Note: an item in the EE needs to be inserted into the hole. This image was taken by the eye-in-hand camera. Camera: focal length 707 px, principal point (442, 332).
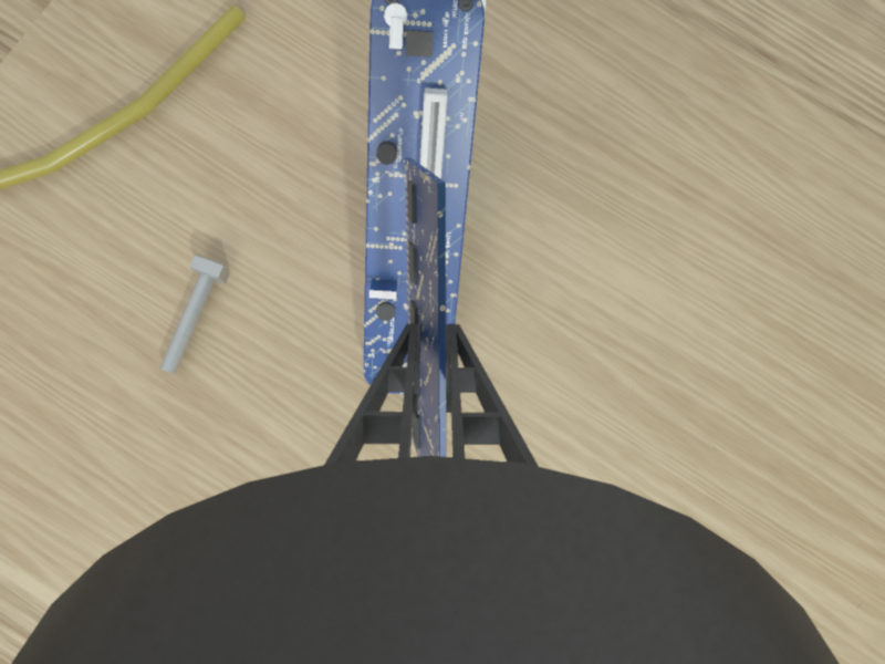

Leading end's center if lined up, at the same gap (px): (424, 292)

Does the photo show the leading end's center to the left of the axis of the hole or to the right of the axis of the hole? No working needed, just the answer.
Left

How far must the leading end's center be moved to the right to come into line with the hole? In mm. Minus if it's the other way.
3.3
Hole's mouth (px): (426, 228)

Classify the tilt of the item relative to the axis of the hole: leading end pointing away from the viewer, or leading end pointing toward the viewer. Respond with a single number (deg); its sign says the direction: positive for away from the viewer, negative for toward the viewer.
11.9

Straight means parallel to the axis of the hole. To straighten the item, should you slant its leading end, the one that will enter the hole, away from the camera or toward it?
toward
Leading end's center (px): (410, 306)
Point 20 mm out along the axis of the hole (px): (425, 257)
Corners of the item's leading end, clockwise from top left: (404, 164), (411, 164), (416, 429), (410, 430)

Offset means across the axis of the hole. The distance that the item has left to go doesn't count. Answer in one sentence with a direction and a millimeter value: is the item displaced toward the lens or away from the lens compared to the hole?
It is displaced 4.1 mm away from the lens.

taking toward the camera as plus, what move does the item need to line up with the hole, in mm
+4.1 mm
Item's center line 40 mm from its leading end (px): (442, 367)

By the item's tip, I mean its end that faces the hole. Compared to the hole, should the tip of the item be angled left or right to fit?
Right.

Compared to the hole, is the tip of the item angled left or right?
Left.

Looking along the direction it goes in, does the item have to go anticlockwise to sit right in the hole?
No

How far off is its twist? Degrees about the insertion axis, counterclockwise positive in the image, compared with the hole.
+3.3
